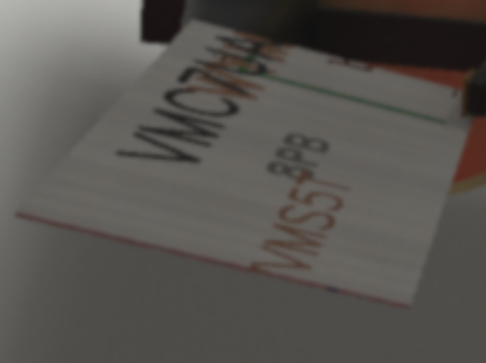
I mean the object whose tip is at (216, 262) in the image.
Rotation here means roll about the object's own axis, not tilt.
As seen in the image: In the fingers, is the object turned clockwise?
Yes

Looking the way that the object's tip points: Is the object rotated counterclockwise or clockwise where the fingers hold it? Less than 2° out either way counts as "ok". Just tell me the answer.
Counterclockwise

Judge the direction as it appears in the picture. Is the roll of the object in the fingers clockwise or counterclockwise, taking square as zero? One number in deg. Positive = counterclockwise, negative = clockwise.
-10

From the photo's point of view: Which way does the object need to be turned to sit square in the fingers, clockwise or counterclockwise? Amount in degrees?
10° counterclockwise
